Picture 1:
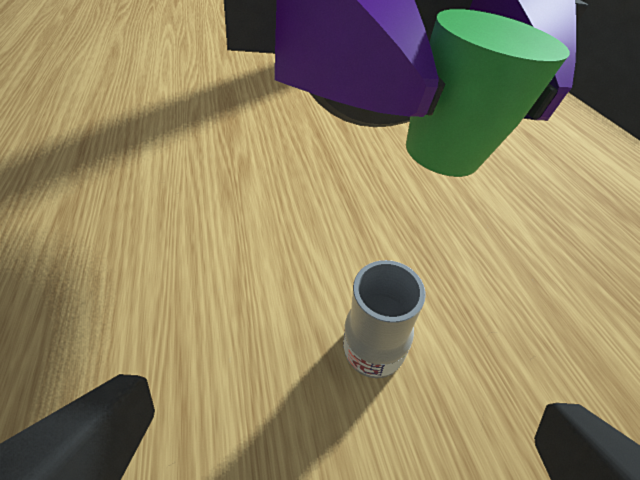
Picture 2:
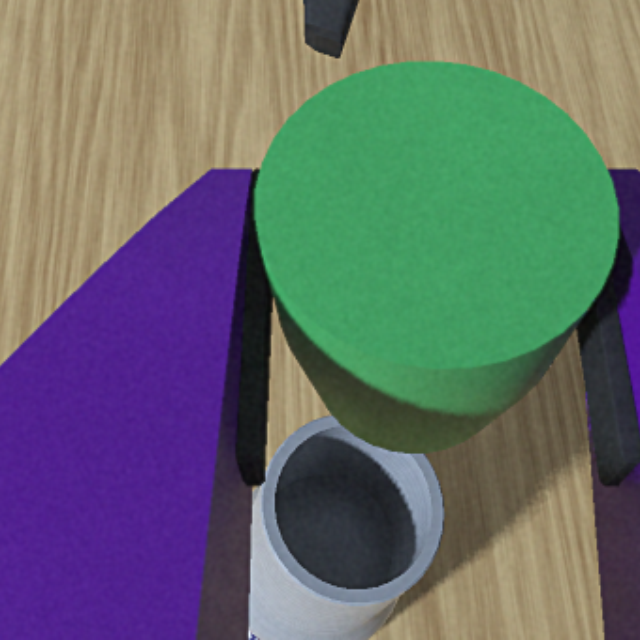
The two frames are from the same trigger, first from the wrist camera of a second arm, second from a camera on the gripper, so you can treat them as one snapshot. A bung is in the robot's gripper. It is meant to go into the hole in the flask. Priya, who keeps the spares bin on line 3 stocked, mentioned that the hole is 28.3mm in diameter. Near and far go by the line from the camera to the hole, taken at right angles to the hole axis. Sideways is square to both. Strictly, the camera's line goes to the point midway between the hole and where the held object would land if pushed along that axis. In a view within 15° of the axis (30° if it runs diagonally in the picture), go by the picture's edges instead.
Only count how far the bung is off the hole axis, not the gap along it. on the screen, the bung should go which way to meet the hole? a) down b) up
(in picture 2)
b
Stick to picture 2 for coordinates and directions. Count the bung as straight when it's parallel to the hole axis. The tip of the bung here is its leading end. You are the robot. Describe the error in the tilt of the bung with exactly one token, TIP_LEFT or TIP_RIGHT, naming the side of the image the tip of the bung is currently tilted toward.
TIP_RIGHT
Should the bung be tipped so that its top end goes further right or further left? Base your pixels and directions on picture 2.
right
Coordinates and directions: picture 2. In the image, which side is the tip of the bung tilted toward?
Right
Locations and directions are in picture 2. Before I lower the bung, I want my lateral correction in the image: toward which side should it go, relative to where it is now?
The right.
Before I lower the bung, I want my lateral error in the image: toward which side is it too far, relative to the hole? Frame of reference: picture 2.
The left.
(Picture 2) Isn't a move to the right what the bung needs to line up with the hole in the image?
Yes
